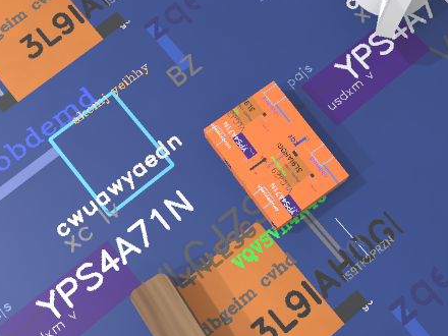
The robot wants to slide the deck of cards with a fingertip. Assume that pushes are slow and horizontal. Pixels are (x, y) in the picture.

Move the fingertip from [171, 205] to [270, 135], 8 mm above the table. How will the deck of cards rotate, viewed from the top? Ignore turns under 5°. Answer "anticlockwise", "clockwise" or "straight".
clockwise
